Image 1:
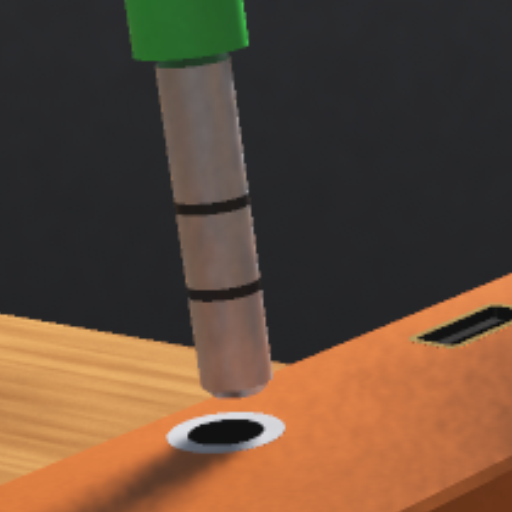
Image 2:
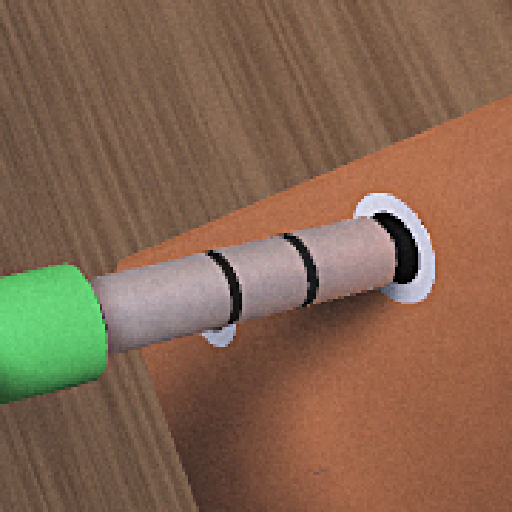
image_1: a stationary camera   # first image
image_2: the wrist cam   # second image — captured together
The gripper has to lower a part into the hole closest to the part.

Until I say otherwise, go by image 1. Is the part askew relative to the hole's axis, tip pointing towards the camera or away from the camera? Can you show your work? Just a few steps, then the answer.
If it were straight, the part would be seen about 71° from end-on
It's seen about 75° from end-on
Its rear end leans 75 - 71 = 4° away from the camera, so its tip points towards the camera
So: Towards
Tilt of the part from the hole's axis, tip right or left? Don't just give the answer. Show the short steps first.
Tip at (238, 391)
30 mm back along its center line: (191, 50)
If it were straight, that would be at (205, 51)
The difference has a component of 14.2 px left
At about 12.03 px/mm, that's 14.2 / 12.03 = 1.2 mm
Its rear end leans asin(1.2 / 30) = 2° that way, so its tip points right
So: Right
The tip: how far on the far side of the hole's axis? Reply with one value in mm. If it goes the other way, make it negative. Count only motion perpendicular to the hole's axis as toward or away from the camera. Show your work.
Image 1: tip at (238, 391), hole at (226, 432)
Image 2: tip at (379, 249), hole at (392, 248)
Let g be the gap along the axis, d the offset away from image 1's camera, and s the offset to the right in image 1
s ≈ 1.4 mm
In image 1 it looks 3.5 mm out along the axis: 0.94 g + 0.33 d = 3.5
In image 2 it looks 1.1 mm out along the axis: 0.79 g - 0.43 d - 0.43 s = 1.1
Solving: g = 3.1 mm, d = 1.8 mm
So: 1.8
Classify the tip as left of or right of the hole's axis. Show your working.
Tip at (238, 391), hole at (226, 432)
Gap along the axis ≈ 3.1 mm
Pushed straight in, it lands at (241, 424)
Its miss has a component of 16.3 px right
Scale that way ≈ 11.5 px/mm
Offset = 16.3 / 11.5 = 1.4 mm
So: Right
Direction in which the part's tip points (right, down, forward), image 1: [0.10, 0.95, 0.29]
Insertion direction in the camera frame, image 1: [0.05, 0.94, 0.33]
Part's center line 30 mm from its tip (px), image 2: (77, 322)
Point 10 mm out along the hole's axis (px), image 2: (302, 277)
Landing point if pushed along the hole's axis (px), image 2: (406, 240)
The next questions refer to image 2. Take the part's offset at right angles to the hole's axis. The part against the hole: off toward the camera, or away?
toward the camera
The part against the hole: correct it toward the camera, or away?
away
